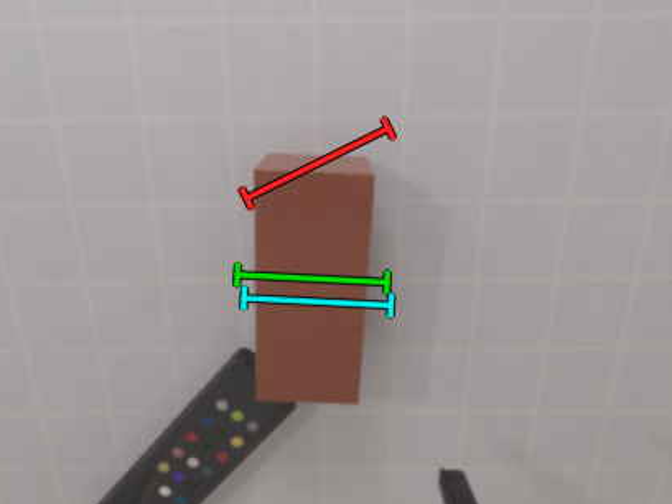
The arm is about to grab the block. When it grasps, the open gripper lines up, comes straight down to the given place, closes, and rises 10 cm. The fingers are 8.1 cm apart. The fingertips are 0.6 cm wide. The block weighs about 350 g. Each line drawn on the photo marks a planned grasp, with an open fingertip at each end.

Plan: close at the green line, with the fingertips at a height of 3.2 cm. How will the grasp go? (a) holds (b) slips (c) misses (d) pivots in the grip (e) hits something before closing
a
